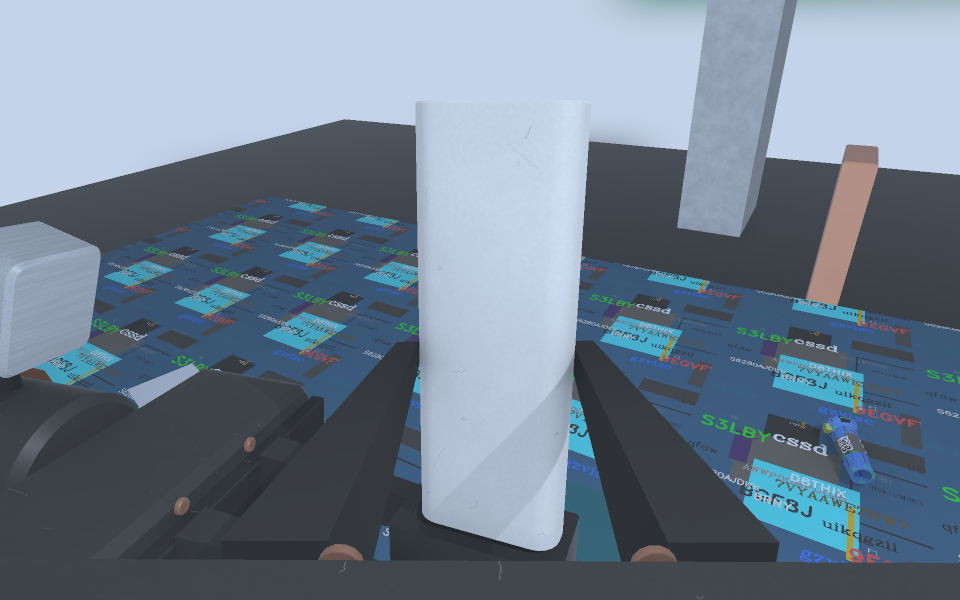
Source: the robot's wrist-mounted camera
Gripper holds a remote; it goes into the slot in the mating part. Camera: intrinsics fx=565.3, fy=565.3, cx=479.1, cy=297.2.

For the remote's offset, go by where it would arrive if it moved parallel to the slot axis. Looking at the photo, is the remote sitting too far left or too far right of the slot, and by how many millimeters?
Too far right, 2 mm
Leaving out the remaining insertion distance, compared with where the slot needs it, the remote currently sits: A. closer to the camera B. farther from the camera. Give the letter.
A
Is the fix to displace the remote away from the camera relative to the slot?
Yes
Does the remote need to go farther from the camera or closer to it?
Farther from the camera, by 1 mm.
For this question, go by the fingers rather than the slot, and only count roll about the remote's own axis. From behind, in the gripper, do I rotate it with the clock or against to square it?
against
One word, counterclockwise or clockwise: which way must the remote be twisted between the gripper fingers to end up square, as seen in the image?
counterclockwise
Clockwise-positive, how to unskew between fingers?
-20°
